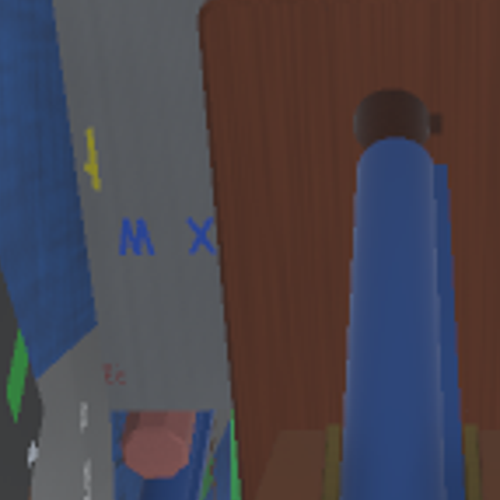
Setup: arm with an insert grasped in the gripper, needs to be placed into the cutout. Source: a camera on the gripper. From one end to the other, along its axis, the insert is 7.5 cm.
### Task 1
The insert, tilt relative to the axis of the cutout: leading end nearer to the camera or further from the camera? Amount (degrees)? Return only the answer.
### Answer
0.0°

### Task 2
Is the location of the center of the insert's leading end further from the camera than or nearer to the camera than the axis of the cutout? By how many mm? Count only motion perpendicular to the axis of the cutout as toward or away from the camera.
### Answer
Further, 1.4 mm

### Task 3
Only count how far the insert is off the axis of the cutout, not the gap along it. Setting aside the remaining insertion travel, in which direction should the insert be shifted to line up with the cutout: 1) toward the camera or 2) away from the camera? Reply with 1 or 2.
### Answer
1
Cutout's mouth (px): (391, 124)
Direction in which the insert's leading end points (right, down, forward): [0.00, -0.52, 0.86]
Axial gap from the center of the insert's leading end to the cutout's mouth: 9.4 mm
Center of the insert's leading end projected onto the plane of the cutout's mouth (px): (395, 135)
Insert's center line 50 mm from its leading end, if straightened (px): (393, 447)
